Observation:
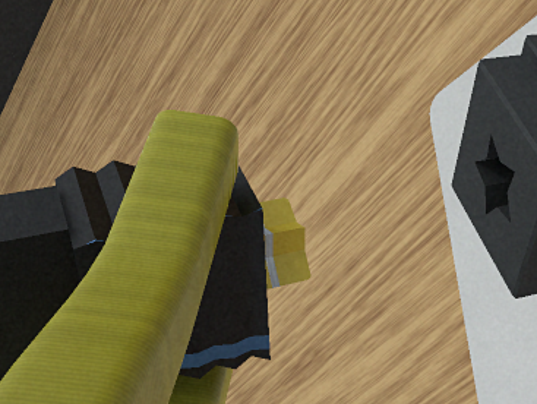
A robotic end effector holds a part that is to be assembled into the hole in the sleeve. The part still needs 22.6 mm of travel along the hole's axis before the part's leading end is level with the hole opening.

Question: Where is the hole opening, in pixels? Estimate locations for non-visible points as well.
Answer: (495, 181)

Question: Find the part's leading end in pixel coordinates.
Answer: (297, 242)

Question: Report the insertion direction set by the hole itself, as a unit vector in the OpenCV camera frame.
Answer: [0.90, -0.18, 0.40]

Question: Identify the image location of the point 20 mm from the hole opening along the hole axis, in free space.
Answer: (325, 210)

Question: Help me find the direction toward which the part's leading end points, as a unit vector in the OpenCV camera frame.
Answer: [0.88, -0.20, 0.42]

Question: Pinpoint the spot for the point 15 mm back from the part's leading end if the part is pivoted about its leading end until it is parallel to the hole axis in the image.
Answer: (153, 268)

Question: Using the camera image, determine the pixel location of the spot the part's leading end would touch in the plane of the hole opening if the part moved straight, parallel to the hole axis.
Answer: (484, 207)

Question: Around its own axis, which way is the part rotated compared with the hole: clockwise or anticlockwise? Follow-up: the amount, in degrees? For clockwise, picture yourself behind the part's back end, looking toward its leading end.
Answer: anticlockwise, 11.5°

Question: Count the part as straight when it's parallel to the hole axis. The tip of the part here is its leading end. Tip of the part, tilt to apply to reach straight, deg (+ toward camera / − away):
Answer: 1.6°

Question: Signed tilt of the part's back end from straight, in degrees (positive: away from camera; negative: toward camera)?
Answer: -1.6°

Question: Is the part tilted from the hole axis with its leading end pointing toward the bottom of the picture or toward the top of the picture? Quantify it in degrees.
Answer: up, 1.5°

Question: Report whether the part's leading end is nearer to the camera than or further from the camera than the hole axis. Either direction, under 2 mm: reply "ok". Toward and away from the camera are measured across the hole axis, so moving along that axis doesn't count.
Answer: further

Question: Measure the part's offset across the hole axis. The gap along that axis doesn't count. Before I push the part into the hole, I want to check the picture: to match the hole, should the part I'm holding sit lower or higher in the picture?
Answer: higher

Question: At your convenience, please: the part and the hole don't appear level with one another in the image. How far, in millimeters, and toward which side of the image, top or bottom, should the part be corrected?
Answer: Toward the top, 2.8 mm

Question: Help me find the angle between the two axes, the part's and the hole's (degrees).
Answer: 2.2°
